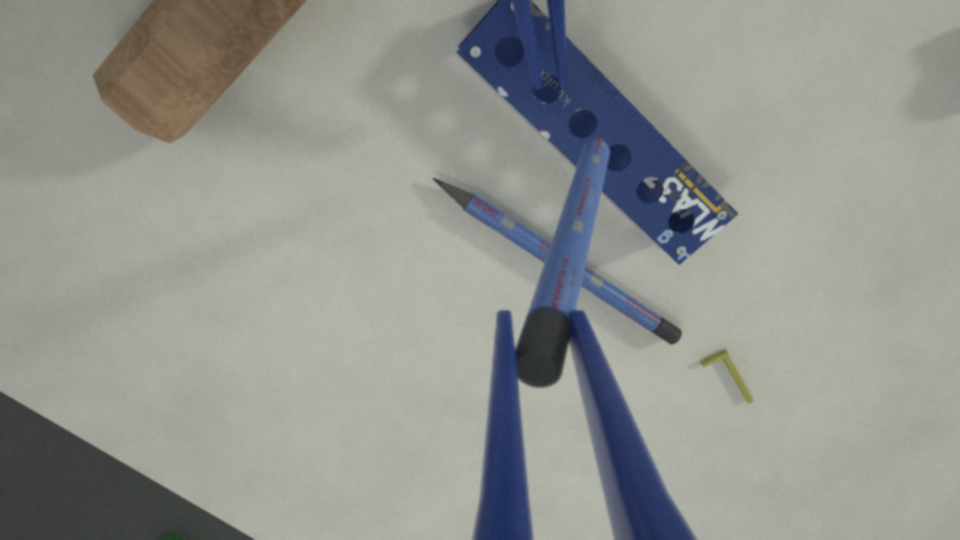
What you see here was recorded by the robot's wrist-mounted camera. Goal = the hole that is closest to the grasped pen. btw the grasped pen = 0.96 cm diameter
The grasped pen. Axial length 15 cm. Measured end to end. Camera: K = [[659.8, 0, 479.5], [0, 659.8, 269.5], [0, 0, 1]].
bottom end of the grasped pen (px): [600, 136]
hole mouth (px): [582, 124]
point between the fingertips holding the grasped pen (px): [539, 323]
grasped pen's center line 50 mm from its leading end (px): [587, 182]
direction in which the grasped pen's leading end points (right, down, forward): [0.24, -0.46, 0.86]
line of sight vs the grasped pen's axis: 17 degrees
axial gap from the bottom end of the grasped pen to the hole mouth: 29.8 mm
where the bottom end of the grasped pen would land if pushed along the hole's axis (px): [588, 119]
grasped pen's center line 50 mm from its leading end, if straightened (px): [627, 174]

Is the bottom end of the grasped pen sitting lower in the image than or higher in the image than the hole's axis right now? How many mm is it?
higher, 1.8 mm

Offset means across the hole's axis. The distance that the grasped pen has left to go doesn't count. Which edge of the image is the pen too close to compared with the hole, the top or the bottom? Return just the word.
top

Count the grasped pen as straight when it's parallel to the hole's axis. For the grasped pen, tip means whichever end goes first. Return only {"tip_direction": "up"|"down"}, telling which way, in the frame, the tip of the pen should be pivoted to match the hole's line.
{"tip_direction": "down"}

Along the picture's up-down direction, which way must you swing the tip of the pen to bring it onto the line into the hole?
Downward

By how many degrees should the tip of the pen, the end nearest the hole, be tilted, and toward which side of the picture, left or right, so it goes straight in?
14° to the left

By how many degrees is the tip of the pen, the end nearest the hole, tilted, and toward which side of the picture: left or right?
14° to the right
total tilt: 14 degrees
